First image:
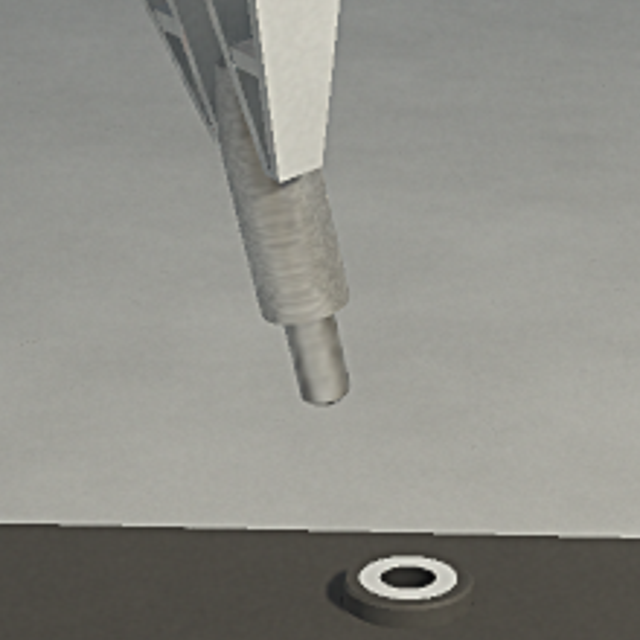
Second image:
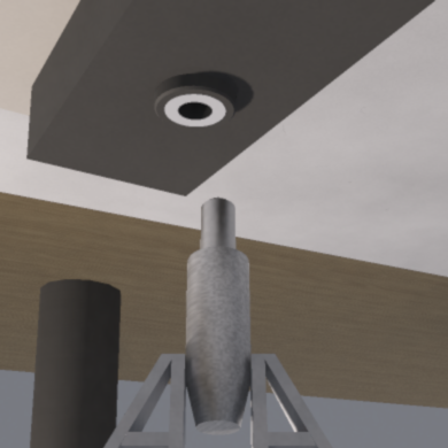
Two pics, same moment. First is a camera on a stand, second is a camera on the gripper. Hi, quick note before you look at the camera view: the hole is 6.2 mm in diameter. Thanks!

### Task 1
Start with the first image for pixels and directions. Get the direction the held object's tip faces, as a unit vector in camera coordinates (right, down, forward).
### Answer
[0.19, 0.82, 0.54]
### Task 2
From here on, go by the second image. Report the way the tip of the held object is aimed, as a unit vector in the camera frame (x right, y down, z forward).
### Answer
[0.00, -0.91, 0.42]
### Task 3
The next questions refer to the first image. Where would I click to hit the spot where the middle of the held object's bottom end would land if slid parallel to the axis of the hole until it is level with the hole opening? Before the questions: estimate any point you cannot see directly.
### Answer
(329, 575)
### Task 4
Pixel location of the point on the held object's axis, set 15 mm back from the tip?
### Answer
(297, 269)
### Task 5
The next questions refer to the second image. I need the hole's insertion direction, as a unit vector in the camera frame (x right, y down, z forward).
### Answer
[0.01, -0.98, 0.22]
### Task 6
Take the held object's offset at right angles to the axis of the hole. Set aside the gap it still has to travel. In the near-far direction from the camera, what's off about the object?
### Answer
It's too near the camera.
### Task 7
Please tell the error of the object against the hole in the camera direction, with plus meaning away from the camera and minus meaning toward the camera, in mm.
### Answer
-8 mm
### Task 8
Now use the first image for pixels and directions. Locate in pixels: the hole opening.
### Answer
(408, 577)
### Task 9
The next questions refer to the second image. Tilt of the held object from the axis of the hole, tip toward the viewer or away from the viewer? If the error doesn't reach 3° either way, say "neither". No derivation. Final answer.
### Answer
Away
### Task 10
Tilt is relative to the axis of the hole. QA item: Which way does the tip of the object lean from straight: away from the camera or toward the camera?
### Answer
The tip leans 13° away from the camera.
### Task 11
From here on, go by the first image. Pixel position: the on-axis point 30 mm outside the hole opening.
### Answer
(410, 318)
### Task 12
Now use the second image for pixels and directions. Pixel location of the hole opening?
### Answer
(195, 110)
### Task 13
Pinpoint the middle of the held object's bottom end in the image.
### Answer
(218, 204)
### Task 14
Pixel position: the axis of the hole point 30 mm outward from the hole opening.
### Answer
(192, 272)
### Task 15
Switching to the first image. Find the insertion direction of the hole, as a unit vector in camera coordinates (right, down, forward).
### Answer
[-0.01, 0.88, 0.47]
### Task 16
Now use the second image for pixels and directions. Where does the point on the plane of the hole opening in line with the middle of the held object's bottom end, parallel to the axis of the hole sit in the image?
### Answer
(219, 86)
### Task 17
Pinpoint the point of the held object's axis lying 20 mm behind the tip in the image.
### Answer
(218, 314)
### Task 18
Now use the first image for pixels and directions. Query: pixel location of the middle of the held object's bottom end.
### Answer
(327, 397)
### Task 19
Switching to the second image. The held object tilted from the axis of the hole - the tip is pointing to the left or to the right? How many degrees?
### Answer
0°
